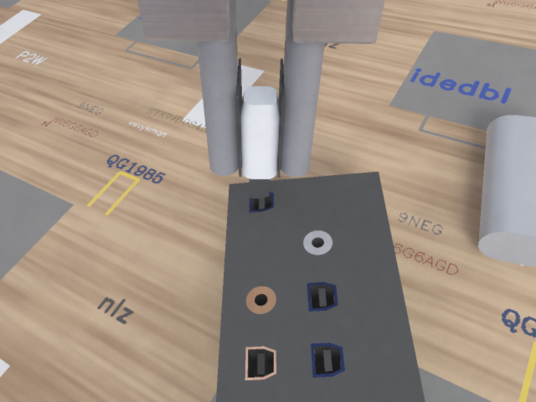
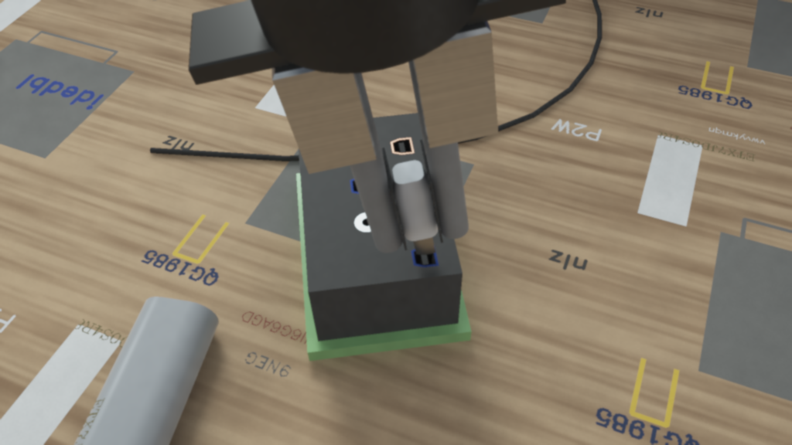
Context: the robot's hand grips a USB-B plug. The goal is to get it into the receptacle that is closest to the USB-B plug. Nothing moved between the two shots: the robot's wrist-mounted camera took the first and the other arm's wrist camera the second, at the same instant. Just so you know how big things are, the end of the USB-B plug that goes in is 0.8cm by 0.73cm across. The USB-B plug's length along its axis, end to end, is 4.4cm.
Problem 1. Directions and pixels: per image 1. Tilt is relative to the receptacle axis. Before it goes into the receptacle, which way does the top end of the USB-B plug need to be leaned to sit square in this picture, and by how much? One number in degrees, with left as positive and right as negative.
8°

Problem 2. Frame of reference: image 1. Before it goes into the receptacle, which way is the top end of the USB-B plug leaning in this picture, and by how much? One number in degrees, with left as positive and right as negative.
-8°

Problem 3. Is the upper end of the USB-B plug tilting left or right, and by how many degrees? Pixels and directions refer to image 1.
Right, 8 degrees
